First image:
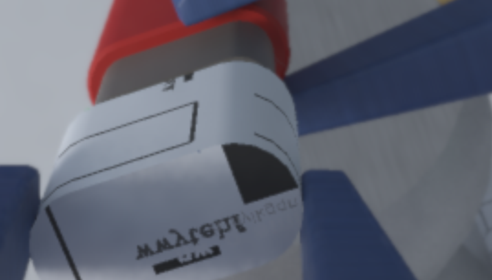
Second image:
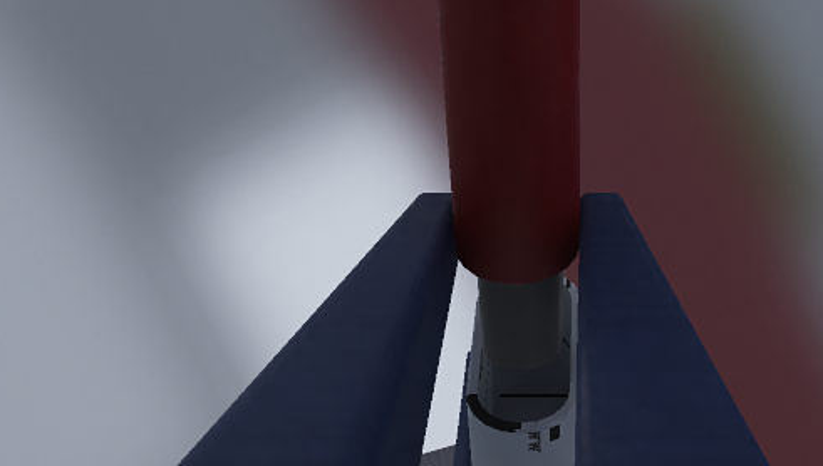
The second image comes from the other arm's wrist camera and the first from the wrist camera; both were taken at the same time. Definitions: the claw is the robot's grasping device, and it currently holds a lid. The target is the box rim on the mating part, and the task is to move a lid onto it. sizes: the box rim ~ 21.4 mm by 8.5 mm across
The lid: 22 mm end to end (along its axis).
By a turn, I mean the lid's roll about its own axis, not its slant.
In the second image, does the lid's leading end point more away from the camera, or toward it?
toward

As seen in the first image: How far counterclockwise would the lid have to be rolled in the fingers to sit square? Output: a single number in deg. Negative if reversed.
-20

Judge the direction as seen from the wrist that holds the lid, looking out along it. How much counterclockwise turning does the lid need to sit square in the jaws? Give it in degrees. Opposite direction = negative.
-20

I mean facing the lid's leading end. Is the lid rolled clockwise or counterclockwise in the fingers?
clockwise

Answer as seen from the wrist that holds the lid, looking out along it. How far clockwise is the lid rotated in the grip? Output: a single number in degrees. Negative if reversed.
-20
